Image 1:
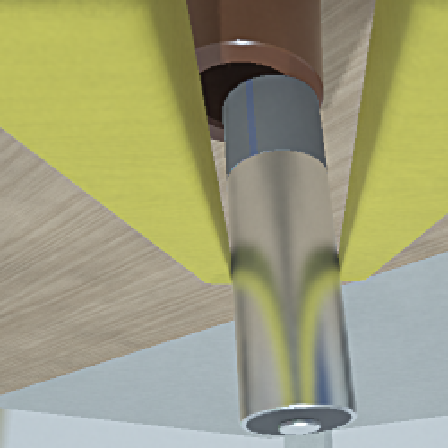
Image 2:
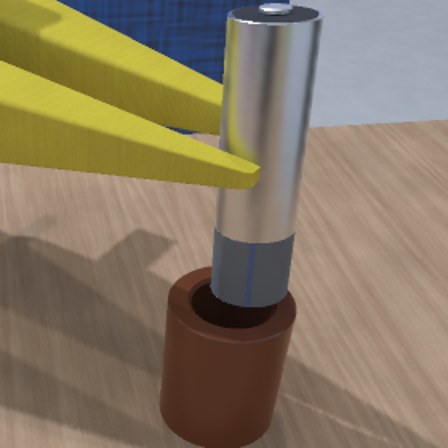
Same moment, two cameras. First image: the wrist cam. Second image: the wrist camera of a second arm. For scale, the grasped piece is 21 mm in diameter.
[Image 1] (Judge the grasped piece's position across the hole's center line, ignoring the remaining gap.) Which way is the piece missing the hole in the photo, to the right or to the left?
It's missing it to the right.
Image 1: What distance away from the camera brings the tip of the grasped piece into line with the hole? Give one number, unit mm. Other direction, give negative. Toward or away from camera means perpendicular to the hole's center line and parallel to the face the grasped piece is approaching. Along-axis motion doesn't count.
-1.5
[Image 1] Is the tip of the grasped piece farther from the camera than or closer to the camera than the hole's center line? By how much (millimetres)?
Farther, 1.5 mm
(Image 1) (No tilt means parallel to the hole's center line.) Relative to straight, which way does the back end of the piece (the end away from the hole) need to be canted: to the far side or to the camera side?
Far side
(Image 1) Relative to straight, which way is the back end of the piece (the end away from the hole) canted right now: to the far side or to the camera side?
Camera side
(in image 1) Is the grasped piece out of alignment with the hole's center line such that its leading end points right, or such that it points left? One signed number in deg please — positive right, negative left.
-3
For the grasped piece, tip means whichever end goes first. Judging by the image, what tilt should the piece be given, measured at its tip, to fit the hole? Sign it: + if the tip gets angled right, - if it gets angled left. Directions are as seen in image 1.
3°
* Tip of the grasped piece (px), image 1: (270, 108)
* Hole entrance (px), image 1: (242, 99)
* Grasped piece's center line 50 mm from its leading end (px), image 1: (289, 319)
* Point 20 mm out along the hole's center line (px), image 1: (241, 182)
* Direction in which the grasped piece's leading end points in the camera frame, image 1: [-0.07, -0.92, 0.38]
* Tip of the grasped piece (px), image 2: (248, 288)
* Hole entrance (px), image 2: (232, 300)
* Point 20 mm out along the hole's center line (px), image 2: (241, 238)
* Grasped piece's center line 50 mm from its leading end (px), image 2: (266, 105)
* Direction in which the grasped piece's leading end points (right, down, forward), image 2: [0.03, 0.81, 0.59]
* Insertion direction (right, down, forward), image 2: [-0.01, 0.74, 0.67]
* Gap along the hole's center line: 1.2 mm
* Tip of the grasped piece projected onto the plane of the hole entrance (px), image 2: (248, 292)
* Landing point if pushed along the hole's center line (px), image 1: (270, 103)
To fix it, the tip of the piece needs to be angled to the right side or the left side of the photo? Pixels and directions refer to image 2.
It needs to be angled to the left side.
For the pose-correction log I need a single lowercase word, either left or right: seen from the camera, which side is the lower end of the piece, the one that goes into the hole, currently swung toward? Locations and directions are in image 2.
right
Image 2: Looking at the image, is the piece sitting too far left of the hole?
No
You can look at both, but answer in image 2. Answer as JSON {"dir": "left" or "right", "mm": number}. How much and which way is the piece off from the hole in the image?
{"dir": "right", "mm": 3.9}
